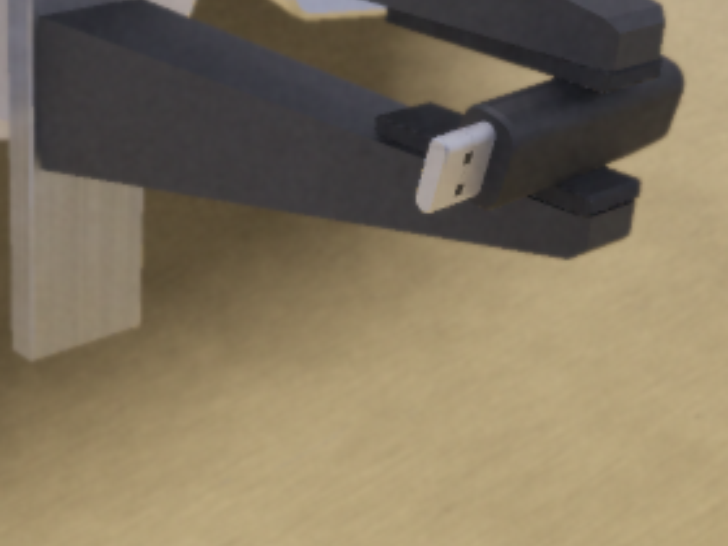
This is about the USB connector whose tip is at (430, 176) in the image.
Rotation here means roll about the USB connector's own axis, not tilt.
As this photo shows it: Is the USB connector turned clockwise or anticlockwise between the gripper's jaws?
Clockwise
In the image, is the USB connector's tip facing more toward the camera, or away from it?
Toward
